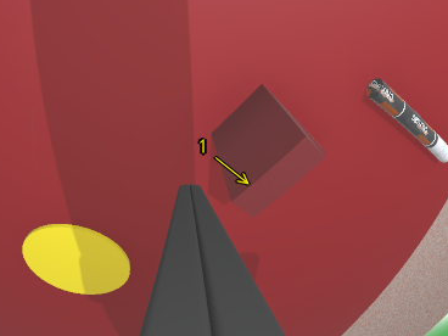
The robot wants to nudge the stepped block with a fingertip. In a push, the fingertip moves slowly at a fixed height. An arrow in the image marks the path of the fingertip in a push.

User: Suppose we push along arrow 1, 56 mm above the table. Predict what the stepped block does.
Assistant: It slides, and turns counterclockwise by about 20° (seen from above).
